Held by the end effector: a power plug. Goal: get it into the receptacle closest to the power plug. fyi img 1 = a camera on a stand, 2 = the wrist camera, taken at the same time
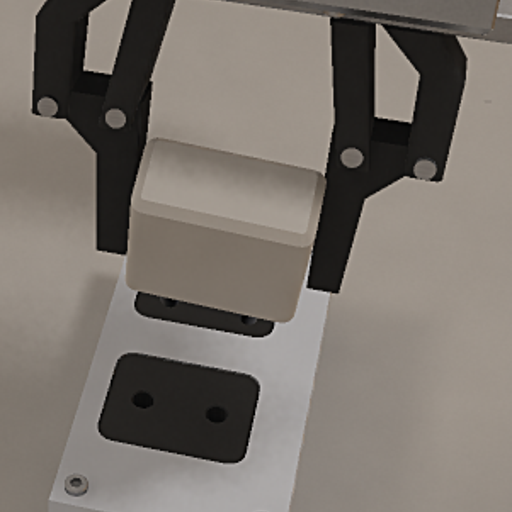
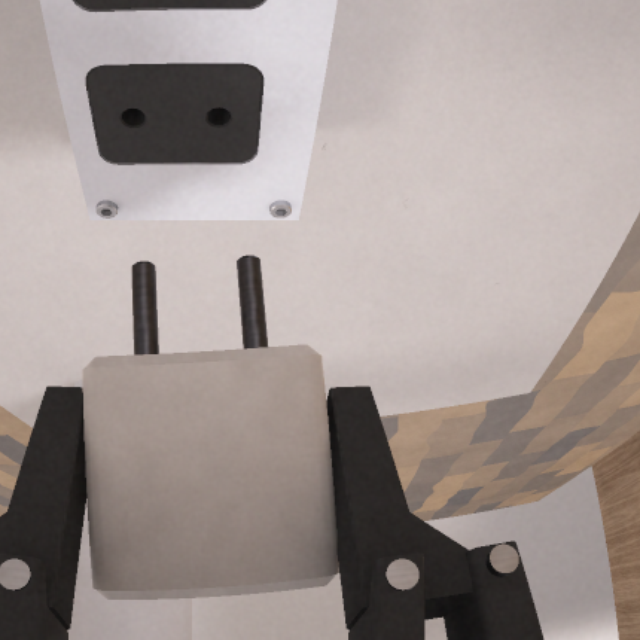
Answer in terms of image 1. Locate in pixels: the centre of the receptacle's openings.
[179, 406]
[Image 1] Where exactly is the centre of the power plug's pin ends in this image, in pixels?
[208, 308]
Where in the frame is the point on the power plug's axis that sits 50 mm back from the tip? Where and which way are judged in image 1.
[226, 204]
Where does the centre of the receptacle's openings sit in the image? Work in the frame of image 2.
[175, 117]
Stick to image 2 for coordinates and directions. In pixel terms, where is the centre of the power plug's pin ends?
[195, 261]
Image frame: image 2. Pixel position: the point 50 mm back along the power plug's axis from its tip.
[213, 544]
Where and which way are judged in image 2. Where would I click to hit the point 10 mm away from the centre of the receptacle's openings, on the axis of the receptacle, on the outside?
[174, 149]
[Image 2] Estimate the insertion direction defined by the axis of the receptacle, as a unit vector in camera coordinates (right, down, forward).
[0.00, -0.81, 0.59]
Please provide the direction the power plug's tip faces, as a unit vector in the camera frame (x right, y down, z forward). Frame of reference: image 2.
[-0.06, -0.94, 0.34]
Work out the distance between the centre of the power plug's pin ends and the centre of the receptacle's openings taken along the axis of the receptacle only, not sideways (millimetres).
38.0 mm
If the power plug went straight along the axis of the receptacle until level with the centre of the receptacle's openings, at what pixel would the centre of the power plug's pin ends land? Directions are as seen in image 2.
[198, 118]
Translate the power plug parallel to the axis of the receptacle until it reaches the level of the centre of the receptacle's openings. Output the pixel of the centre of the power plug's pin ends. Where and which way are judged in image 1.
[198, 410]
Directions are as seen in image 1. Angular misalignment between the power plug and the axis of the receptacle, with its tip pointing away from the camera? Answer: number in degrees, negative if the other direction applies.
16
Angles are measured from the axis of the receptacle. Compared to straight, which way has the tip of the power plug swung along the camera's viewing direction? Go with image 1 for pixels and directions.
Away from the camera
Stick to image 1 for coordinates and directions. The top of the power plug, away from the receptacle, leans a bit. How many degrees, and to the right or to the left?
2° to the right
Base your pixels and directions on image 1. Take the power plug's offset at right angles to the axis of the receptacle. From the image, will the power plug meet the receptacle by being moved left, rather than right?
Yes
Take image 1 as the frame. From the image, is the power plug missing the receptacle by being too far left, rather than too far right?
No
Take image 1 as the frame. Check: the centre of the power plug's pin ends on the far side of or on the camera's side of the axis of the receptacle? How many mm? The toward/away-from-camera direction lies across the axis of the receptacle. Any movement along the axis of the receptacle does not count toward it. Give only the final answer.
Camera's side, 0.8 mm
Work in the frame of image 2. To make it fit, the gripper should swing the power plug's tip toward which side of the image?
Right
